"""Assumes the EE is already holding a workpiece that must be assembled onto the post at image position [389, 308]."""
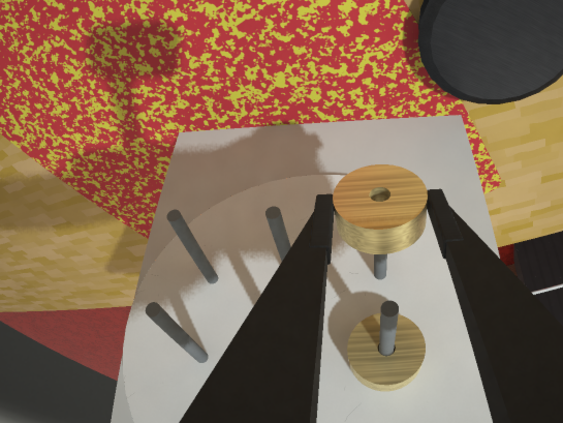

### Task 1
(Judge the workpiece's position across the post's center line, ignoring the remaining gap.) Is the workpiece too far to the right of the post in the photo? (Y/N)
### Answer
N
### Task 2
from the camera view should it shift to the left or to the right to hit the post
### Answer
to the right
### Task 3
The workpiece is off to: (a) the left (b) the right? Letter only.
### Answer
a
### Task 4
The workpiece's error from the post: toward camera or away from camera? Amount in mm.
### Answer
Away from camera, 34.5 mm.
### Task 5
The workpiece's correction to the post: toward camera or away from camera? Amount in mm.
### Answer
Toward camera, 34.5 mm.
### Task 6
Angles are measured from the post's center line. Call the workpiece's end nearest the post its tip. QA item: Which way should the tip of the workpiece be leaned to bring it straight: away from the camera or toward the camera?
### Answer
The tip should be leaned 9° away from the camera.
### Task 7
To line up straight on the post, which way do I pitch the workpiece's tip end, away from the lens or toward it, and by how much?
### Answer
Away from the lens, 9°
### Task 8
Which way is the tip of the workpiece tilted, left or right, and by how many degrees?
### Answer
Right, 2 degrees
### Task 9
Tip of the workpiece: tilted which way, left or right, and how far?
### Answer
2° to the right
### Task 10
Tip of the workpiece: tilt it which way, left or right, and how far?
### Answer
2° to the left
